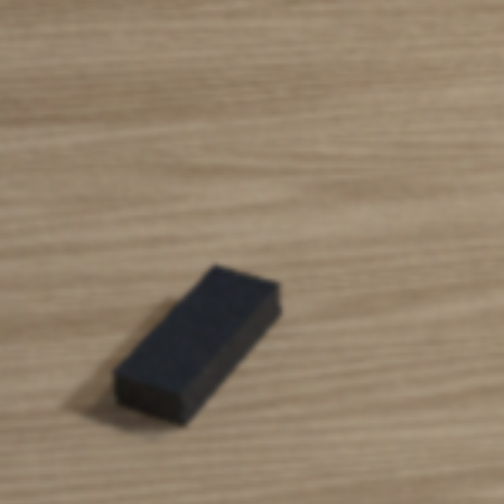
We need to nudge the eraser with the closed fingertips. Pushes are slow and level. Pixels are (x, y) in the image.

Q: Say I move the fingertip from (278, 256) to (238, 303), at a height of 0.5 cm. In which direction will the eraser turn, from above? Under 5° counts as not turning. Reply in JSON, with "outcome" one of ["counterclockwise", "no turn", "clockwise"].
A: {"outcome": "no turn"}
